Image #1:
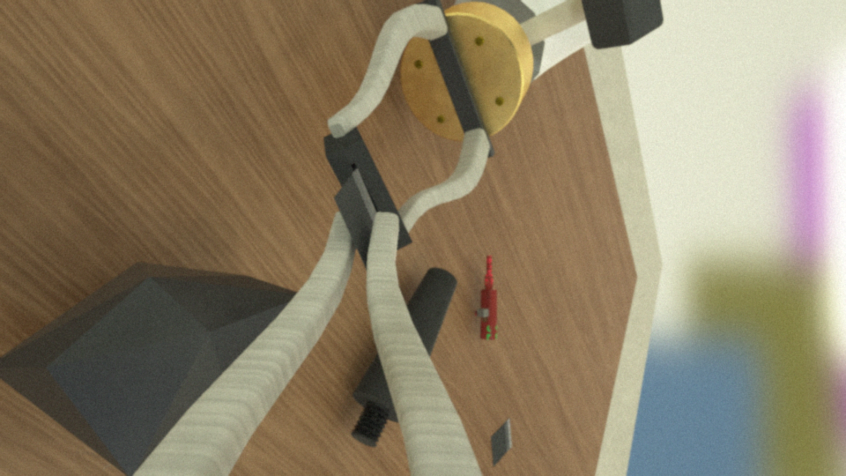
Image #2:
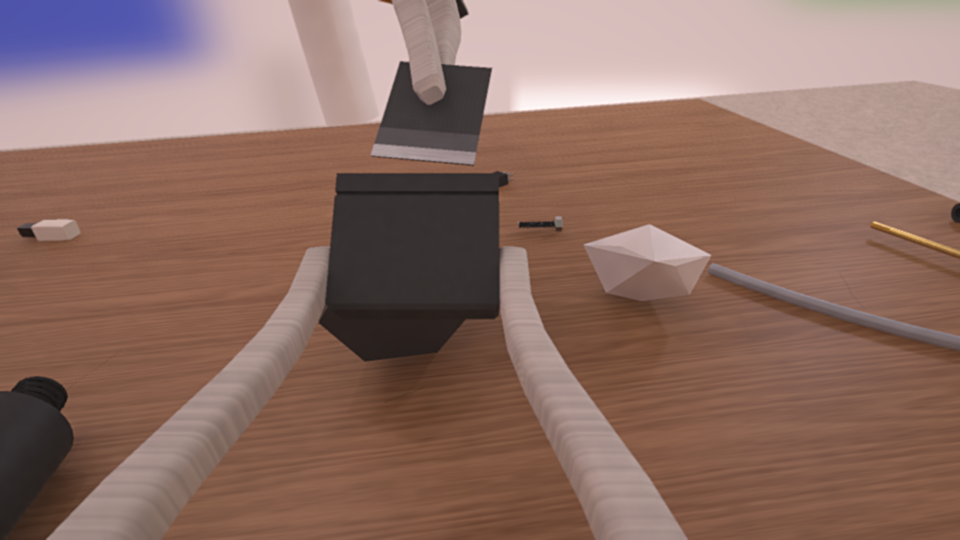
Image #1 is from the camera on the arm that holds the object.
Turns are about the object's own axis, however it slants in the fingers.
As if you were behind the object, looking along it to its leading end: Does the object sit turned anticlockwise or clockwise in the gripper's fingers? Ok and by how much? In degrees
Anticlockwise, 23°
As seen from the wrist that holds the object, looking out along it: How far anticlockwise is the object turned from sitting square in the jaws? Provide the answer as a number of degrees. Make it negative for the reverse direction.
23
